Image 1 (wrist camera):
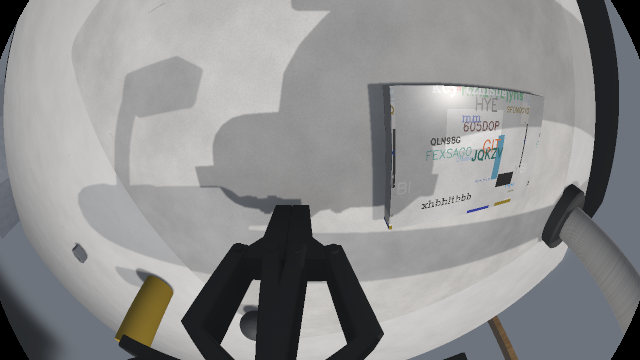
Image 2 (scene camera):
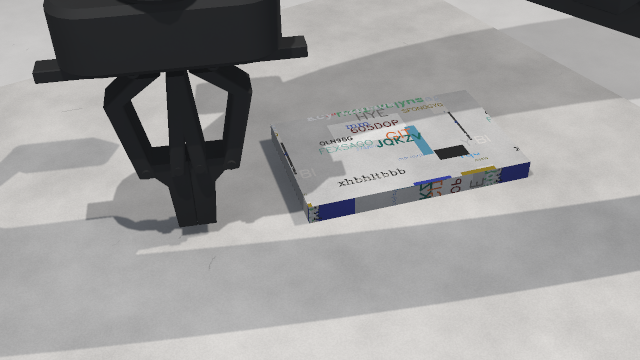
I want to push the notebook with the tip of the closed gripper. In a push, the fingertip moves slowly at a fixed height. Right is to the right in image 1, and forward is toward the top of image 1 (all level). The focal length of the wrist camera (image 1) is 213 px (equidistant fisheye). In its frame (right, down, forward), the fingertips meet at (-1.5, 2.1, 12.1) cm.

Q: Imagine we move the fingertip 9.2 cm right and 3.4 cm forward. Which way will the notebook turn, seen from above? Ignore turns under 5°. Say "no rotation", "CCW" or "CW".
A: no rotation
